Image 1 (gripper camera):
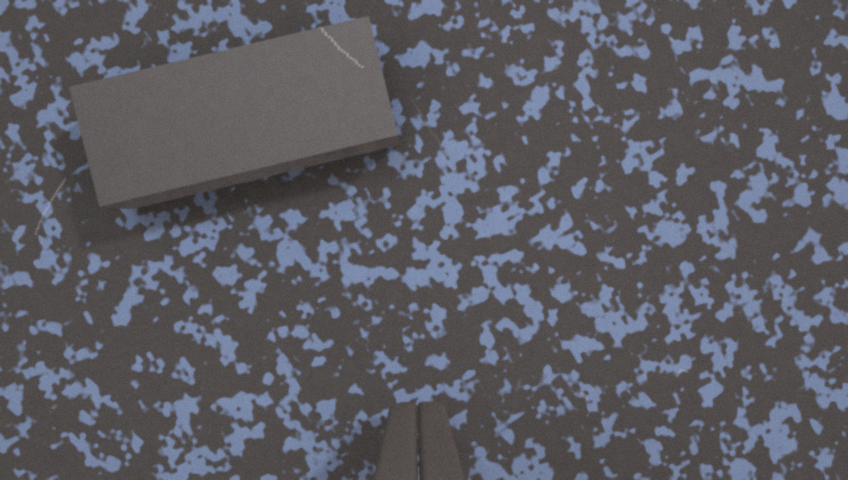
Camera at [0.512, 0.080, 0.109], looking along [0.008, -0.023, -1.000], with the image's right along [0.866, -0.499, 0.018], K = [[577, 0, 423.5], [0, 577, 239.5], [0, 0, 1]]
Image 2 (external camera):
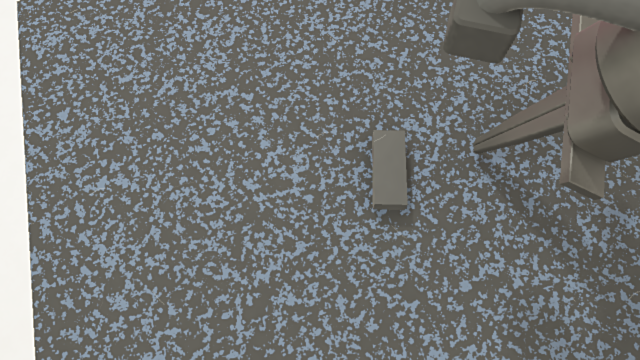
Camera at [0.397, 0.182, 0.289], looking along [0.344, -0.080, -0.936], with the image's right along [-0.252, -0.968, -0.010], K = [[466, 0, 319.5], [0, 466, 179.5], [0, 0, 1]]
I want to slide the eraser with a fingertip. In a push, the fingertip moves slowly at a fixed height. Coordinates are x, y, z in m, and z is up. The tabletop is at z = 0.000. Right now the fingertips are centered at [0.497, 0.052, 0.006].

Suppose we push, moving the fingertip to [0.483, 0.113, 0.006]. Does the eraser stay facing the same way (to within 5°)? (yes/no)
no

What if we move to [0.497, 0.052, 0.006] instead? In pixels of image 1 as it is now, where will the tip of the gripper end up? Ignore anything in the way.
[418, 412]

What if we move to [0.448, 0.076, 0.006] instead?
[111, 430]
